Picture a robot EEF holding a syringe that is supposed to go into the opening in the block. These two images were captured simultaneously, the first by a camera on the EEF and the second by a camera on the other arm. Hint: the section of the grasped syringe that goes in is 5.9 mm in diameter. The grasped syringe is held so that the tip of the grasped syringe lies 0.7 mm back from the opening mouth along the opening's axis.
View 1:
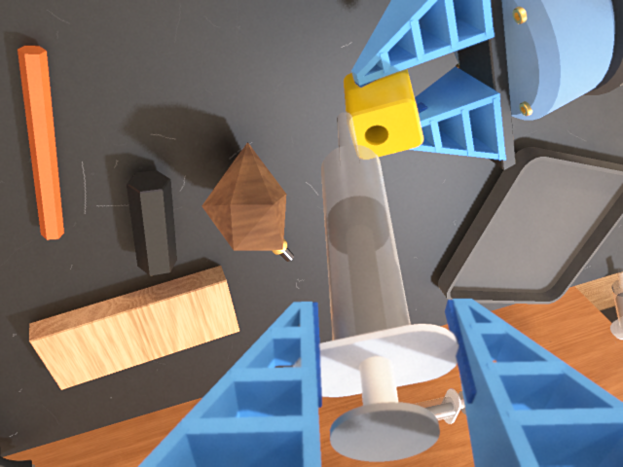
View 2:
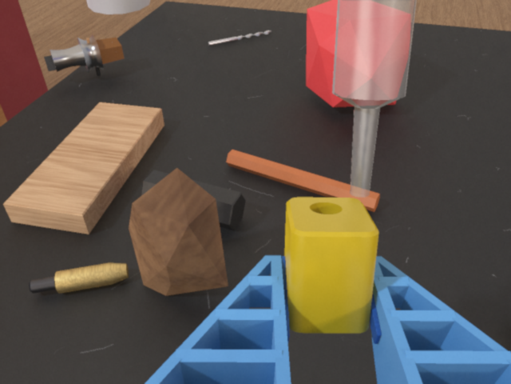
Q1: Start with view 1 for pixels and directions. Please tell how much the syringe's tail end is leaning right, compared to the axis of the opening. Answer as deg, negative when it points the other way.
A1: 1
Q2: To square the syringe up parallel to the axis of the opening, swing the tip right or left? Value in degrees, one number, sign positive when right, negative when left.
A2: 1
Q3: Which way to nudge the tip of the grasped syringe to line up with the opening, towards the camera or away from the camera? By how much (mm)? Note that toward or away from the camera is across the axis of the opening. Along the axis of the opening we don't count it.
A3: away, 8.2 mm
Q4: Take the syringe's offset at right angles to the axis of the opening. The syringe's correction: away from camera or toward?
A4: Away from the camera.
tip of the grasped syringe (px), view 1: [344, 118]
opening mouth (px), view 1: [376, 135]
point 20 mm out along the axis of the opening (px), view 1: [382, 175]
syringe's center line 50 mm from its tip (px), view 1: [358, 232]
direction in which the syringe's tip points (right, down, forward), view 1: [-0.03, -0.70, 0.71]
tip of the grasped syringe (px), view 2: [359, 193]
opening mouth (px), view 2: [325, 208]
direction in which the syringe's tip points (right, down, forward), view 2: [0.00, 0.93, 0.37]
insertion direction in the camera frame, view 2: [-0.01, 0.94, 0.34]
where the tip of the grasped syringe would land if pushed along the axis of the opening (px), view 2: [359, 196]
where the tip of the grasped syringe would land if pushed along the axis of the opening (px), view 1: [344, 117]
